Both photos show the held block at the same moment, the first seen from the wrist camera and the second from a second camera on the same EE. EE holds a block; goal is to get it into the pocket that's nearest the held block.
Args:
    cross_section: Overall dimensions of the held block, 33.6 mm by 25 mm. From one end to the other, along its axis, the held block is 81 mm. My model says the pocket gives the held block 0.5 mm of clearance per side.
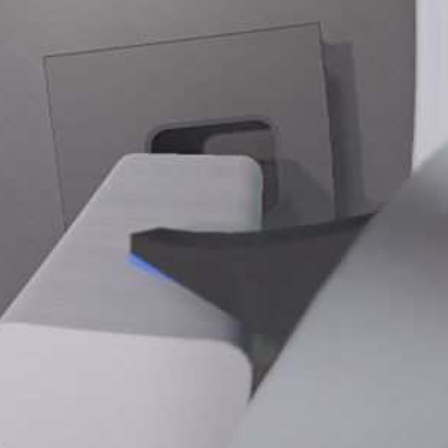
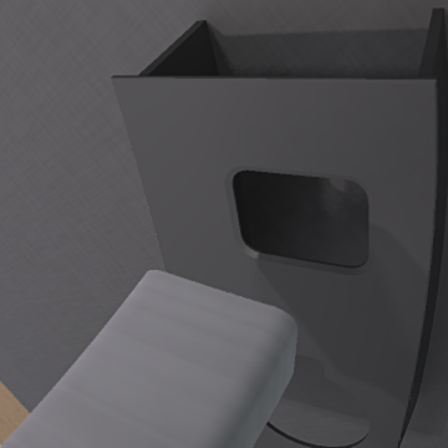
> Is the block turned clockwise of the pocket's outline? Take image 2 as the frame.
Yes.

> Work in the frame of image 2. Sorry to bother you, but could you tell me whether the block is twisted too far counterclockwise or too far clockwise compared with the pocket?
Clockwise

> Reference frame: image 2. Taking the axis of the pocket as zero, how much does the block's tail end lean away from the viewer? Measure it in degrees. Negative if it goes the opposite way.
4

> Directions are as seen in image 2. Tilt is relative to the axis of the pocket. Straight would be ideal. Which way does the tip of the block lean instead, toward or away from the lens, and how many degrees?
Toward the lens, 4°

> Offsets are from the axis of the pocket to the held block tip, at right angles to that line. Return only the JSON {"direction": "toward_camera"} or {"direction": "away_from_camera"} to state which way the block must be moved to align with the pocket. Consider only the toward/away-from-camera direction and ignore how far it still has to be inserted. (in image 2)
{"direction": "toward_camera"}

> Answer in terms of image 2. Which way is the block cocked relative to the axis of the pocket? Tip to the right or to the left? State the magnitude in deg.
2° left
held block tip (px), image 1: (187, 206)
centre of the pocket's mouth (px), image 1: (214, 171)
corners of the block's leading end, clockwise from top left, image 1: (115, 152), (262, 155), (258, 258), (116, 252)
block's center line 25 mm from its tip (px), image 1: (173, 249)
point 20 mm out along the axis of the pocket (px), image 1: (208, 189)
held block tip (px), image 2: (220, 326)
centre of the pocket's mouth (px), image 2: (299, 222)
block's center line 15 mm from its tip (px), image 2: (182, 384)
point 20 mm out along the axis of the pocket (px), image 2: (265, 281)
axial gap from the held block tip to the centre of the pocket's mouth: 34 mm
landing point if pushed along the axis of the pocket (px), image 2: (285, 220)
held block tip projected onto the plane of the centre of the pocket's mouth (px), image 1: (201, 172)
